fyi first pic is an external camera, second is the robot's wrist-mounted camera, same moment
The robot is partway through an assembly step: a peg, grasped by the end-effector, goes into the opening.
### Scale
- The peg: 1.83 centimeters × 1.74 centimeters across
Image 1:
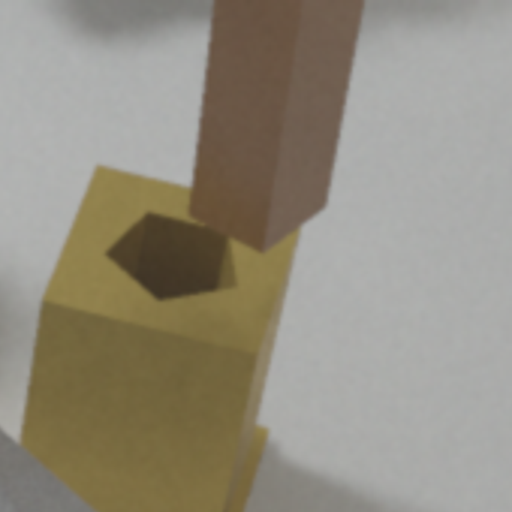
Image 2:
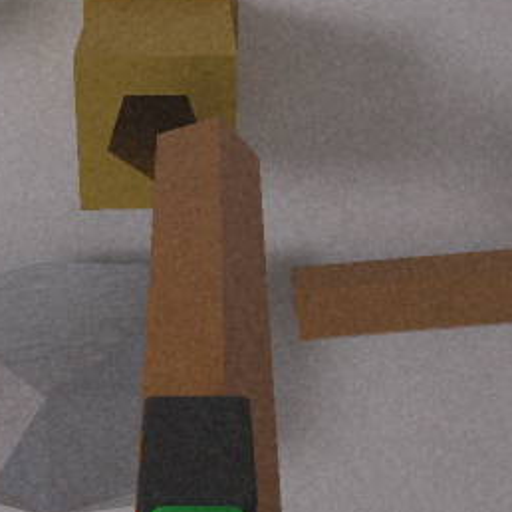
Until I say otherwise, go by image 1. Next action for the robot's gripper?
Tilt the peg's tail end 2° right and 16° away from the camera, pivoting on its leading end. Turn it 21° clockwise, as seen from its tail end. Shift the peg 9 mm left. Then guide it straight in.
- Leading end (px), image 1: [254, 193]
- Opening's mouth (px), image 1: [175, 256]
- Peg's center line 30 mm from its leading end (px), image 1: [276, 50]
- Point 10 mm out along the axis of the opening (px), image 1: [186, 198]
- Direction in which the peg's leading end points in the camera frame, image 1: [0.03, 0.44, 0.90]
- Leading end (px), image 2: [204, 158]
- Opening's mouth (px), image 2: [156, 135]
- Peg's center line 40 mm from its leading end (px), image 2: [203, 332]
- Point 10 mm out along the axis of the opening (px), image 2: [155, 155]
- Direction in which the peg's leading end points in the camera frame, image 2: [0.01, -0.64, 0.77]
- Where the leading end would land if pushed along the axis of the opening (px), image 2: [203, 131]
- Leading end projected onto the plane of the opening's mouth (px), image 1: [238, 269]
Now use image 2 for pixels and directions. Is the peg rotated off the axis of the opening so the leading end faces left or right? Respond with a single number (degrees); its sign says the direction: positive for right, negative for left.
0
